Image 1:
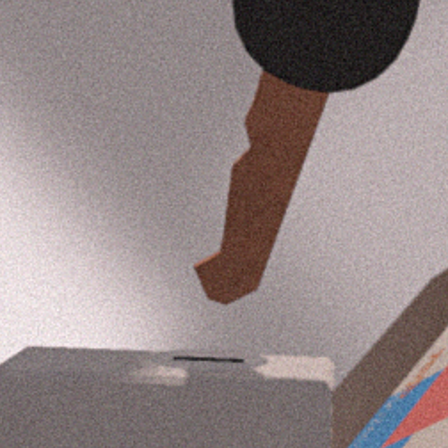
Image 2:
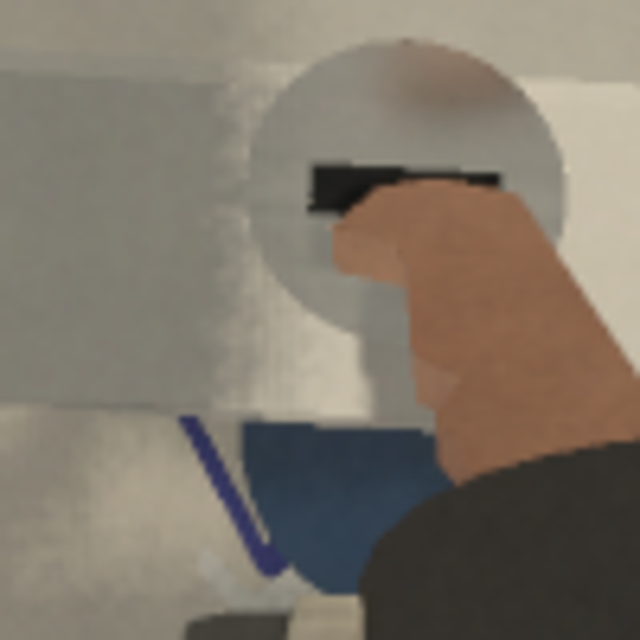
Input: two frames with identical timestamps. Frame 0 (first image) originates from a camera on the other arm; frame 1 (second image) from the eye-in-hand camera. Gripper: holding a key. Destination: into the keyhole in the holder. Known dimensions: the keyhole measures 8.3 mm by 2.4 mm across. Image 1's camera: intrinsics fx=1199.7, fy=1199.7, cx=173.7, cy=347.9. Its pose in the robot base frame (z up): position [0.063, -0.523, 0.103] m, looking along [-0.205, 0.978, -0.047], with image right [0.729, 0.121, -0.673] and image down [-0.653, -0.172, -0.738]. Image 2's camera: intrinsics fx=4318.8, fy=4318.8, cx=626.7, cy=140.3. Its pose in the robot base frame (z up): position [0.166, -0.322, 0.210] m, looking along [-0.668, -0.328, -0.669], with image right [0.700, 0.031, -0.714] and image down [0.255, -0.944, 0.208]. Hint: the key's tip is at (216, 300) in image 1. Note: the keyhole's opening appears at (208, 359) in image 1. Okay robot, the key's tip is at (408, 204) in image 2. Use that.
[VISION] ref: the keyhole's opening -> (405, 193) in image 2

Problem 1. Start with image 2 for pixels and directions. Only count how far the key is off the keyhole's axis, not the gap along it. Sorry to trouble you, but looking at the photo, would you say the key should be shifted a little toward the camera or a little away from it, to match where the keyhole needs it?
away
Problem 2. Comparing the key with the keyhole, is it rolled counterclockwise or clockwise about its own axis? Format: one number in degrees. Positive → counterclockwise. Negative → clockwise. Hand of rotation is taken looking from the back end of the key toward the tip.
7.0
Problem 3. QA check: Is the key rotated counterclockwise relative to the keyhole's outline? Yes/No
Yes
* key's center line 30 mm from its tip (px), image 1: (306, 52)
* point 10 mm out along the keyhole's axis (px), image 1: (210, 274)
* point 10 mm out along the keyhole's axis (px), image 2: (385, 276)
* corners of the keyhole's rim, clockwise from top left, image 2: (309, 161), (503, 173), (501, 225), (308, 214)
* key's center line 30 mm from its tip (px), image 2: (609, 533)
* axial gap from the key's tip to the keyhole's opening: 7 mm
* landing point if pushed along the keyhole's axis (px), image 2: (421, 150)
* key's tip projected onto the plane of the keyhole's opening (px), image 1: (215, 356)
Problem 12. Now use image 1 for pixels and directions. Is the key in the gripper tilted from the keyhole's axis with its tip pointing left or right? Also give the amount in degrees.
left, 18.1 degrees
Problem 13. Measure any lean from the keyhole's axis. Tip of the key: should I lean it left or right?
Right.
